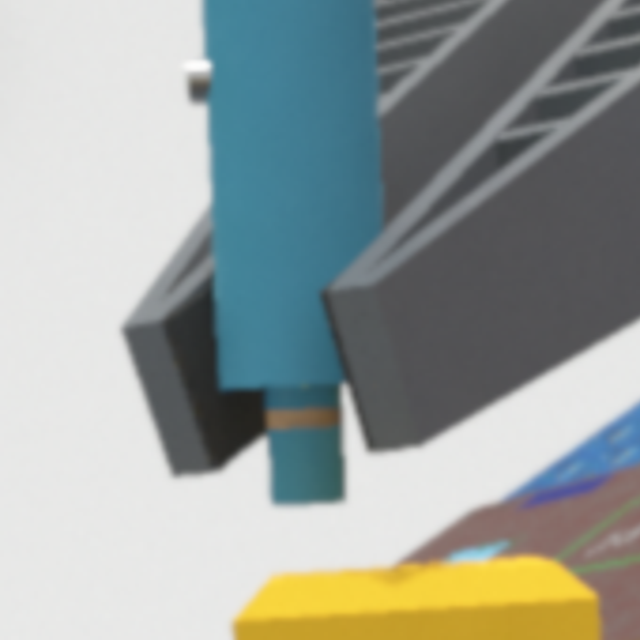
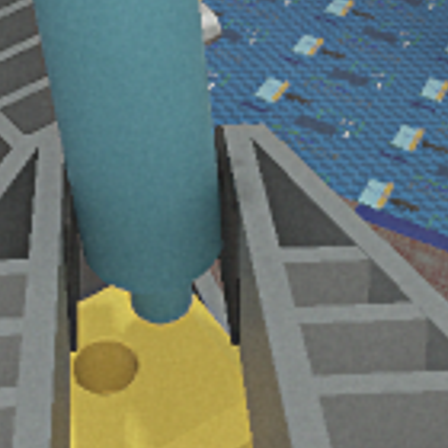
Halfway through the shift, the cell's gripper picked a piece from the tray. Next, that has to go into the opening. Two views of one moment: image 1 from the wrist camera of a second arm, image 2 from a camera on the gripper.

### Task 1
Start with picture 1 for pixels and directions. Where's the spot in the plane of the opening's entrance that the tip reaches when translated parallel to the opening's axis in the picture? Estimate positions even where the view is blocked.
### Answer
(313, 575)
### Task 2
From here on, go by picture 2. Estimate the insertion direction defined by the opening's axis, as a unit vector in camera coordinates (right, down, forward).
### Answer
[0.09, 0.66, 0.74]
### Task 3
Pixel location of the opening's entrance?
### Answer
(105, 365)
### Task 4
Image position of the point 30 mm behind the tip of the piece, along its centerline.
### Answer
(125, 58)
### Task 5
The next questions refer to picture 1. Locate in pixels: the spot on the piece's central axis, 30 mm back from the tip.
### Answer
(291, 82)
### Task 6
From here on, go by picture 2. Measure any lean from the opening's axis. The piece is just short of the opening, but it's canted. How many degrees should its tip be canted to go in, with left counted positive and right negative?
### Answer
+3°
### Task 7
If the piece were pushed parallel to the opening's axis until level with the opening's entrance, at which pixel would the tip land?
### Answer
(164, 335)
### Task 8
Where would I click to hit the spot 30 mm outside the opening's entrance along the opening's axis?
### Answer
(77, 145)
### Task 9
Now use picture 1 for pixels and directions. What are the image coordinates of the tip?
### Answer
(308, 503)
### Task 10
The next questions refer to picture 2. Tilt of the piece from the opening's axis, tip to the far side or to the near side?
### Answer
near side
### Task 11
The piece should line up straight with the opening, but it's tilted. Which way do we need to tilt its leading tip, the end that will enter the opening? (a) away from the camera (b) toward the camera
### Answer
a
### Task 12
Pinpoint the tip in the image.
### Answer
(162, 300)
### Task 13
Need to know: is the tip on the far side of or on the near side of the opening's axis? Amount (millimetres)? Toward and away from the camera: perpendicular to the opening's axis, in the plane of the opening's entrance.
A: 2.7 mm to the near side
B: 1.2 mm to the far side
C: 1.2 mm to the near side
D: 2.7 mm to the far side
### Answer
D
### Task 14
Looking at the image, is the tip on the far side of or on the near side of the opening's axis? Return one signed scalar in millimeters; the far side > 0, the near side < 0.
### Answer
2.7
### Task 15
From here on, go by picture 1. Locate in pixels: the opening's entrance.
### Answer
(398, 569)
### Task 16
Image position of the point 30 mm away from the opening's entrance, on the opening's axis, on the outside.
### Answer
(374, 155)
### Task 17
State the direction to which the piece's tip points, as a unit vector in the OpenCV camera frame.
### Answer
[0.04, 0.98, 0.17]
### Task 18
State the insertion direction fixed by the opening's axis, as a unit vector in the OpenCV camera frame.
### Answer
[0.06, 0.99, 0.12]
